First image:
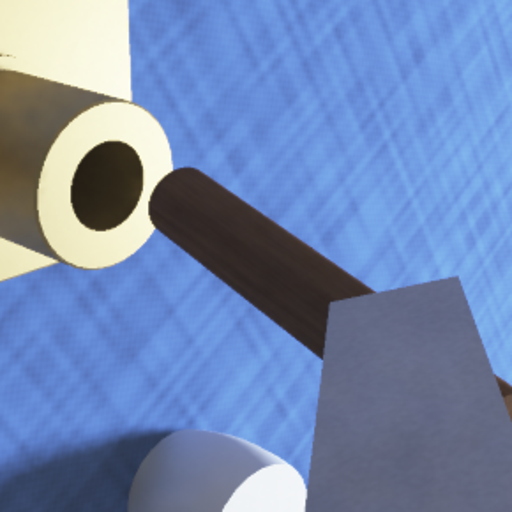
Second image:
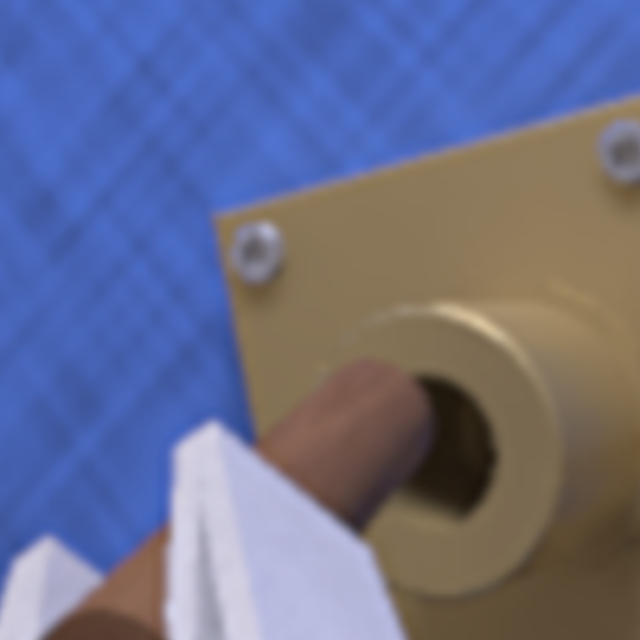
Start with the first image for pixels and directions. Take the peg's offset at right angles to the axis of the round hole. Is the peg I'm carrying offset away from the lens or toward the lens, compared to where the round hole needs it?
It's offset away from the lens.
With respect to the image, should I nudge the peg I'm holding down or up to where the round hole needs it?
down
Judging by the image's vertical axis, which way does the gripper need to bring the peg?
Down
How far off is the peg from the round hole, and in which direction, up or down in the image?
1.1 mm up
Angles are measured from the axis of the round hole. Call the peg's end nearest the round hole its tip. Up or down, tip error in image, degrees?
Up 12°
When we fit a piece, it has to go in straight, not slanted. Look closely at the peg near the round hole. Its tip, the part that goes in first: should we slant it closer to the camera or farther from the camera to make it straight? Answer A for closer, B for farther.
A
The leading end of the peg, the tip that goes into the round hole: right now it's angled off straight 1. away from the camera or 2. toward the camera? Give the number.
1
